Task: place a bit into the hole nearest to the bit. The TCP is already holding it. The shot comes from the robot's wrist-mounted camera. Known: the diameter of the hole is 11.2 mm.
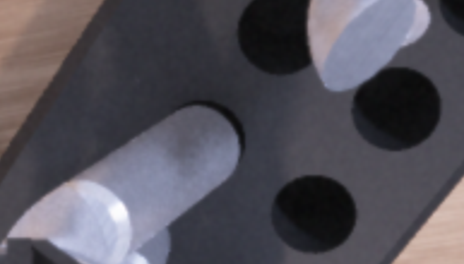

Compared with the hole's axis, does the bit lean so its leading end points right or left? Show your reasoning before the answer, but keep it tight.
Leading end at (202, 144)
30 mm back along its center line: (107, 212)
If it were straight, that would be at (179, 226)
The difference has a component of 73.4 px left
At about 8.71 px/mm, that's 73.4 / 8.71 = 8.4 mm
Its back end leans asin(8.4 / 30) = 16° that way, so its leading end points right
So: Right
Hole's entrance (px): (202, 141)
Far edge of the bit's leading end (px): (194, 174)
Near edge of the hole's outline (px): (214, 101)
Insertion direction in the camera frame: [0.20, -0.40, 0.90]
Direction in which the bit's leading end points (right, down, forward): [0.46, -0.34, 0.82]
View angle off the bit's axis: 27 degrees
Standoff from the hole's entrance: 1.4 mm
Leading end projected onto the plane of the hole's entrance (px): (203, 141)
